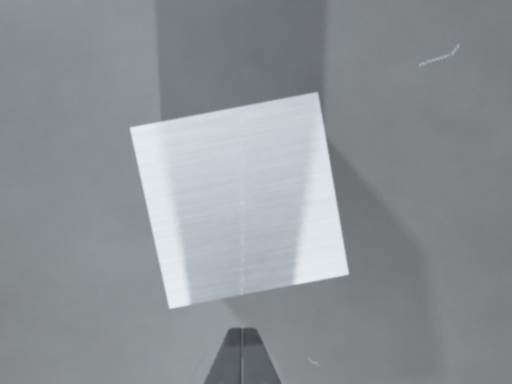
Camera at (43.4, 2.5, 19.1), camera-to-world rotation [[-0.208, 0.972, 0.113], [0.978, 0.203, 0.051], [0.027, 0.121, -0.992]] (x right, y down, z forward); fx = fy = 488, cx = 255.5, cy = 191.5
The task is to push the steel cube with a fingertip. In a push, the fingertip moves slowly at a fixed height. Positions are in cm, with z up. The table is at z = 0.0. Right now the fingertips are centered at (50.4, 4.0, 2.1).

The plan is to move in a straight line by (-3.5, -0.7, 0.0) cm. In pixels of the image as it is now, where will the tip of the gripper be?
(242, 236)

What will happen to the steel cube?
It slides along with almost no turn.

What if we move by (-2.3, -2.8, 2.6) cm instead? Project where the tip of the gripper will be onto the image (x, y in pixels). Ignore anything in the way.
(168, 278)

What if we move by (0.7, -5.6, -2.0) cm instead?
(103, 302)

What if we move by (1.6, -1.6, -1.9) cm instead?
(194, 343)

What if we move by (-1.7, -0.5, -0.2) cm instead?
(239, 283)

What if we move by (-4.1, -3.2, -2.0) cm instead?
(182, 197)
